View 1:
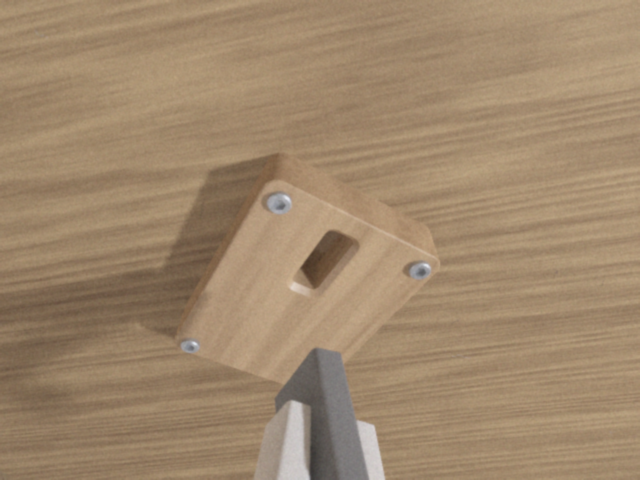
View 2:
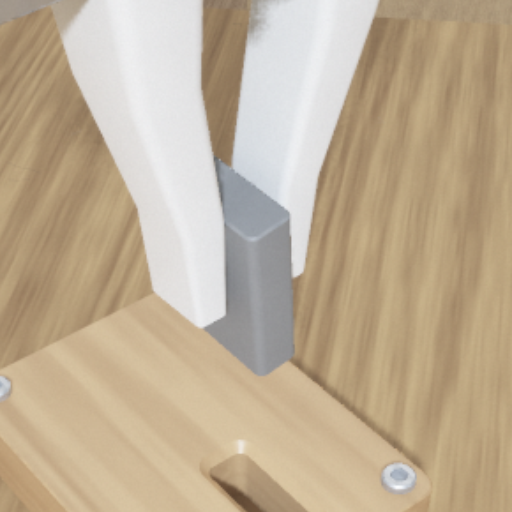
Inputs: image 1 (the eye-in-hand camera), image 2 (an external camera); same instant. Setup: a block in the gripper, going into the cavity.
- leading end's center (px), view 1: [306, 376]
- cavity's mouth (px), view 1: [321, 265]
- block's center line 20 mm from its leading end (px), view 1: [318, 462]
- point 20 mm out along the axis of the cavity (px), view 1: [322, 317]
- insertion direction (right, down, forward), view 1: [0.00, -0.61, 0.79]
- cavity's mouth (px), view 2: [261, 490]
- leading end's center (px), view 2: [235, 329]
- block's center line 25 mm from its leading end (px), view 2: [224, 213]
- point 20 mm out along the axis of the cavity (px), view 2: [263, 410]
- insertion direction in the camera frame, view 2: [0.06, 0.64, 0.77]
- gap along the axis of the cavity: 32.5 mm
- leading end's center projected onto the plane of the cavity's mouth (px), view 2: [235, 466]
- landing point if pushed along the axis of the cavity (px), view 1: [309, 281]

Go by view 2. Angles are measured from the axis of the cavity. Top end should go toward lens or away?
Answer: away

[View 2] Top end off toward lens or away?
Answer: toward

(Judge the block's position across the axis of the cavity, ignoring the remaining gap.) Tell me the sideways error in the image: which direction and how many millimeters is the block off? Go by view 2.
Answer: Left, 4.8 mm

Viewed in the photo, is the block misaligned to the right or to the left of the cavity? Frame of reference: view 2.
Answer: Left

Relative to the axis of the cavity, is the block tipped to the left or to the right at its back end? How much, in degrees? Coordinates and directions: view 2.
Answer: left, 3°

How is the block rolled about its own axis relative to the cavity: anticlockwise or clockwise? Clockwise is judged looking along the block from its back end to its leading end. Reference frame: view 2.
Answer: anticlockwise

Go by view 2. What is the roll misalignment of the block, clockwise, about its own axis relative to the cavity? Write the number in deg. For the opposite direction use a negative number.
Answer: -2

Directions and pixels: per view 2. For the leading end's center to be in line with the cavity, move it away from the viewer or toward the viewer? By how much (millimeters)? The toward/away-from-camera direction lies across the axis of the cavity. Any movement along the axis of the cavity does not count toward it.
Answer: toward, 5.7 mm

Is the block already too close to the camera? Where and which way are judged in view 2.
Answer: No
